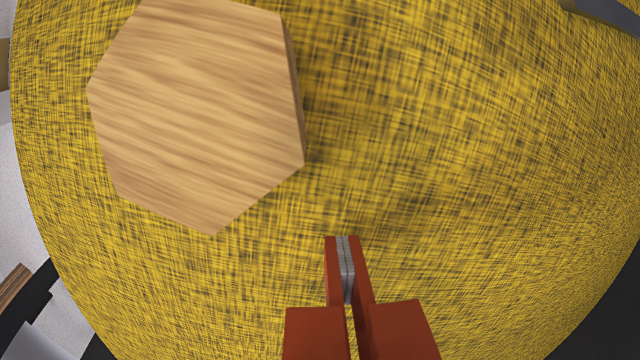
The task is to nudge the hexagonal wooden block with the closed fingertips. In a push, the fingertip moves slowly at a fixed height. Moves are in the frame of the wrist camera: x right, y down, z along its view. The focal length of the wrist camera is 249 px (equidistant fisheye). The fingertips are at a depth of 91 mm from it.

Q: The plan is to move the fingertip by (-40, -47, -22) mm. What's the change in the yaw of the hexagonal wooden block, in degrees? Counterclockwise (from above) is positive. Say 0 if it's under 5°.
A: 0

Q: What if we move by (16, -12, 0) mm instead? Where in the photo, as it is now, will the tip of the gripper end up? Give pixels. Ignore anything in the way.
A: (383, 220)
